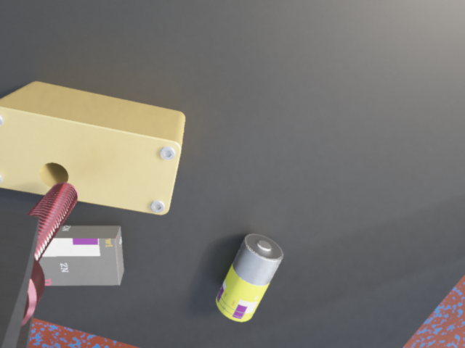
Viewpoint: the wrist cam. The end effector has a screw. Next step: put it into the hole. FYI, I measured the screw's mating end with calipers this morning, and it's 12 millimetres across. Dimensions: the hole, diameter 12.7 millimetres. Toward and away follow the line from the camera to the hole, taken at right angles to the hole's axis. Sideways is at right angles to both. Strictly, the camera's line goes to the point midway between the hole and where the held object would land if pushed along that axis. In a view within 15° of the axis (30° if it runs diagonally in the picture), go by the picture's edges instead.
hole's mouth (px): [54, 175]
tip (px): [64, 194]
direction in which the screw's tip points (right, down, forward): [-0.14, -0.26, 0.96]
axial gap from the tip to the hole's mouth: 14.3 mm
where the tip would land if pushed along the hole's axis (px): [74, 180]
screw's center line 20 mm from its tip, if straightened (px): [47, 220]
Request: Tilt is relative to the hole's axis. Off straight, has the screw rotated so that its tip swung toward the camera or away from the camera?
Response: Away from the camera
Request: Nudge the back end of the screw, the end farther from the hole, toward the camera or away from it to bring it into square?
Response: Away from it
